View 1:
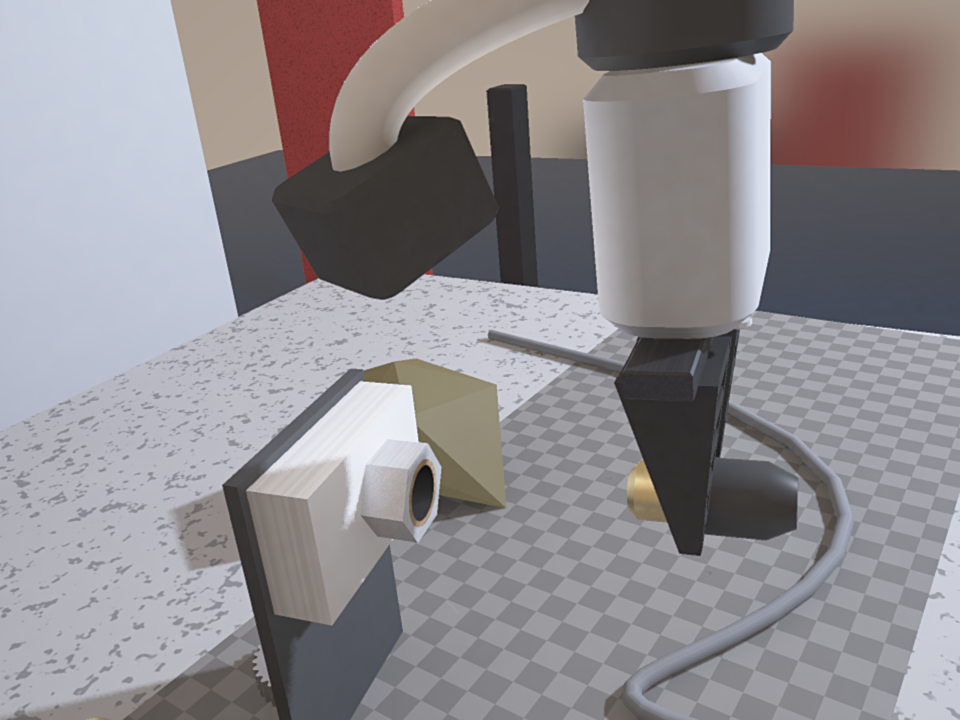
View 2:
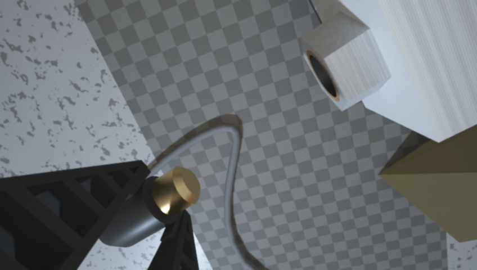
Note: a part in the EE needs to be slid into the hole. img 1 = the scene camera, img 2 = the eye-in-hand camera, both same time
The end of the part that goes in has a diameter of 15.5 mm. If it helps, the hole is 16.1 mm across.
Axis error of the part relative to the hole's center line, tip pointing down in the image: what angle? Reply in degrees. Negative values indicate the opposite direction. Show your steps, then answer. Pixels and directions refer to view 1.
Tip at (631, 489)
30 mm back along its center line: (750, 499)
If it were straight, that would be at (750, 503)
The difference has a component of 4.1 px up in the image
At about 4.02 px/mm, that's 4.1 / 4.02 = 1.0 mm
Its back end leans asin(1.0 / 30) = 2° that way, so its tip points down in the image
So: 2

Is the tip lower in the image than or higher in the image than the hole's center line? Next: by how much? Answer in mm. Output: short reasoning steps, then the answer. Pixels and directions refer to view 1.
Tip at (631, 489), hole at (423, 492)
Gap along the axis ≈ 58.1 mm
Pushed straight in, it lands at (428, 465)
Its miss has a component of 27.9 px up in the image
Scale that way ≈ 3.54 px/mm
Offset = 27.9 / 3.54 = 7.9 mm
So: 7.9 mm higher

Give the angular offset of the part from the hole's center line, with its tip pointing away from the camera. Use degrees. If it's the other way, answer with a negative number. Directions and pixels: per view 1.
3

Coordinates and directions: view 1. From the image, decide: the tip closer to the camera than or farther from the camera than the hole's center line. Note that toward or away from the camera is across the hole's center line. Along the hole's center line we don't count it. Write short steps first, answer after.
View 1: tip at (631, 489), hole at (423, 492)
View 2: tip at (191, 181), hole at (322, 76)
Let g be the gap along the axis, d the offset away from view 1's camera, and s the offset downward in view 1
s ≈ -7.9 mm
In view 1 it looks 54.2 mm out along the axis: 0.92 g + 0.38 d + 0.01 s = 54.2
In view 2 it looks 7.0 mm across the axis (down is positive): 0.66 d - 0.75 s = 7.0
Solving: g = 58.3 mm, d = 1.6 mm
So: farther
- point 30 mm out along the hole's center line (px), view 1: (524, 506)
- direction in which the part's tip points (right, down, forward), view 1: [-0.93, -0.02, 0.37]
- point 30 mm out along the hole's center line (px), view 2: (246, 124)
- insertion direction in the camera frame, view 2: [0.82, -0.51, -0.24]
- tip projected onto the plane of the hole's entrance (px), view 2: (336, 94)

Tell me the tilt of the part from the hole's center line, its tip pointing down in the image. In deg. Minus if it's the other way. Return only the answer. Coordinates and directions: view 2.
0
